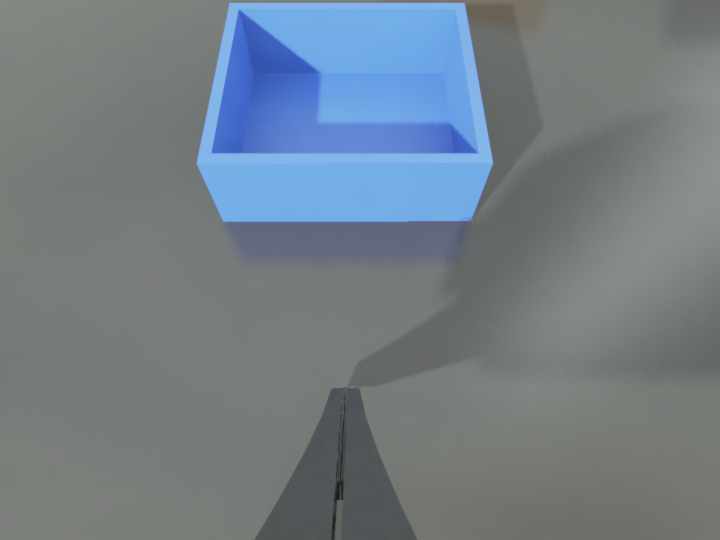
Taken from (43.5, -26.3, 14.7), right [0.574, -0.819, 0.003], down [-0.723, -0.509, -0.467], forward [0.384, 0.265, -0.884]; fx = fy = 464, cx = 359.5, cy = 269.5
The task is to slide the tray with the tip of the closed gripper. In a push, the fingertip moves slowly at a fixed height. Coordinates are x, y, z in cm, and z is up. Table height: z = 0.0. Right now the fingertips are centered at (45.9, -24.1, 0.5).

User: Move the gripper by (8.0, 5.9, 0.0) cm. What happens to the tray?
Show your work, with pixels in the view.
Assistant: The push goes from (345, 393) to (344, 145).
In the view, it goes mostly up.
The center of mass is at (347, 118). Projected to the push's height, it's at (347, 130).
The push's line passes through the center of mass.
Pushing up, through the center of mass, slides it with almost no turn.
Answer: It slides along with almost no turn.
